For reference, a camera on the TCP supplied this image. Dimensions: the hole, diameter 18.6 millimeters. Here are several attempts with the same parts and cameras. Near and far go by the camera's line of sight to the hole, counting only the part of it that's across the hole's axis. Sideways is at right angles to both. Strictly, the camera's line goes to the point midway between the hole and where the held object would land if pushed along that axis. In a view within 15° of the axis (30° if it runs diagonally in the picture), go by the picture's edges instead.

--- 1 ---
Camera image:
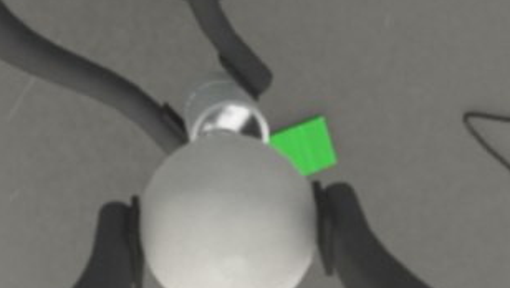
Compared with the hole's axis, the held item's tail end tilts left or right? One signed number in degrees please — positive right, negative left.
-4.9
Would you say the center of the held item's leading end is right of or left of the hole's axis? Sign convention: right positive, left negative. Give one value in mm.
-4.1

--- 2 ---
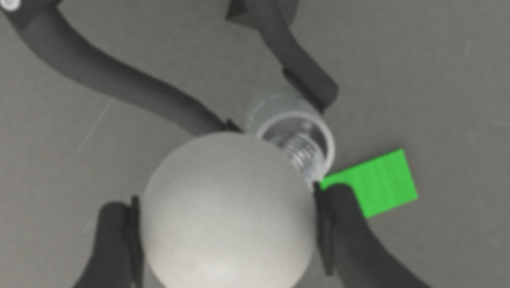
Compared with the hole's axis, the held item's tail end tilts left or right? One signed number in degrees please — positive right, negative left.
-28.5

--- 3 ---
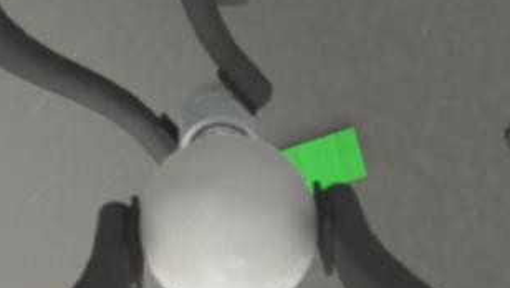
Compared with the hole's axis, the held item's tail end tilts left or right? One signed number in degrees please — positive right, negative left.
0.0
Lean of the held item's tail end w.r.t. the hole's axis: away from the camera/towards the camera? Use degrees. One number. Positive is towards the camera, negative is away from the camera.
0.0
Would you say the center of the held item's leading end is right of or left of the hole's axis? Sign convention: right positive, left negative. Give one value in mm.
0.0

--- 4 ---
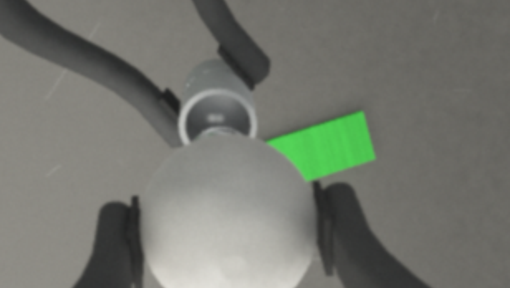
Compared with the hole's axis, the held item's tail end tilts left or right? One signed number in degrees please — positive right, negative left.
2.1
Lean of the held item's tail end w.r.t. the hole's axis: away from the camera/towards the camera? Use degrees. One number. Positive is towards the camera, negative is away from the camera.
0.3
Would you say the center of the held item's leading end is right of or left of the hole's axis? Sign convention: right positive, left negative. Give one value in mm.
0.5

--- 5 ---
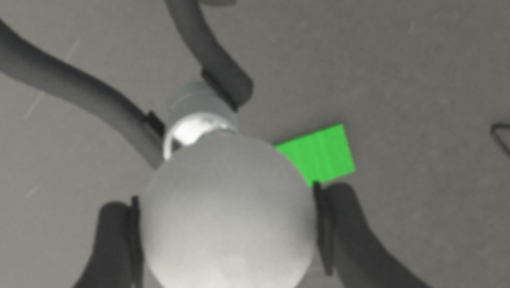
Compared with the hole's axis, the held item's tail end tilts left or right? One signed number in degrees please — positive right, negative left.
0.0
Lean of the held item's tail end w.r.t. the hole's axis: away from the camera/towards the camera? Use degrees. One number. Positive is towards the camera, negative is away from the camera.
0.0
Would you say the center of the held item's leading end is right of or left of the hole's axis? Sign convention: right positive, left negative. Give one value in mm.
4.6

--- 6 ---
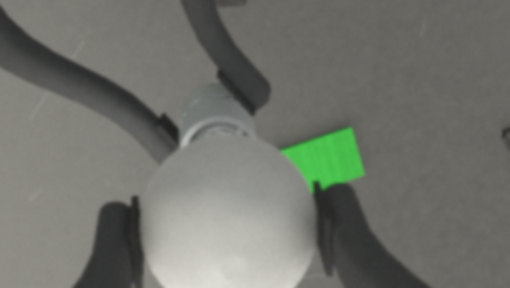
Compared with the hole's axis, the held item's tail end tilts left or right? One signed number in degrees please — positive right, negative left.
-0.1
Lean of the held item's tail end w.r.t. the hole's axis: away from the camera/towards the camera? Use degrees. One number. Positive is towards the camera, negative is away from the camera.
0.0
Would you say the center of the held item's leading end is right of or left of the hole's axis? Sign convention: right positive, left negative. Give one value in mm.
0.1

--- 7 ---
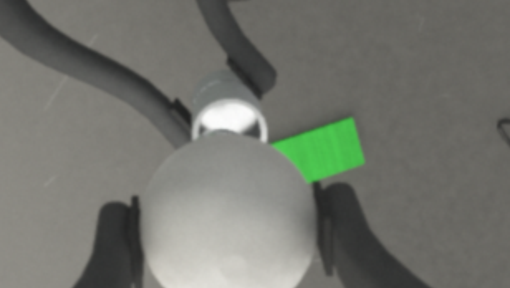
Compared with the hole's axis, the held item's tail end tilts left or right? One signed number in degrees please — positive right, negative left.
0.0
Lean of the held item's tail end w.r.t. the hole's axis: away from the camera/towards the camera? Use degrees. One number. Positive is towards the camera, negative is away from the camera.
0.0
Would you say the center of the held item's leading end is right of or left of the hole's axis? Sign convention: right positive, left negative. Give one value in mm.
-3.4

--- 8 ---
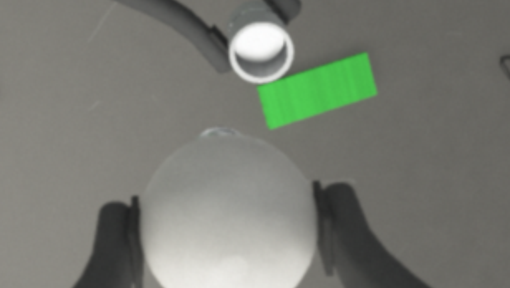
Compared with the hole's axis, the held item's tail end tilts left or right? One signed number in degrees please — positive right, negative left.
1.6
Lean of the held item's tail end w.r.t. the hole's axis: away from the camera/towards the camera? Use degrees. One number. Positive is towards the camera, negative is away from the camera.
3.1
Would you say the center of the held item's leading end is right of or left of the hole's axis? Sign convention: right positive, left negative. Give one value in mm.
-16.5
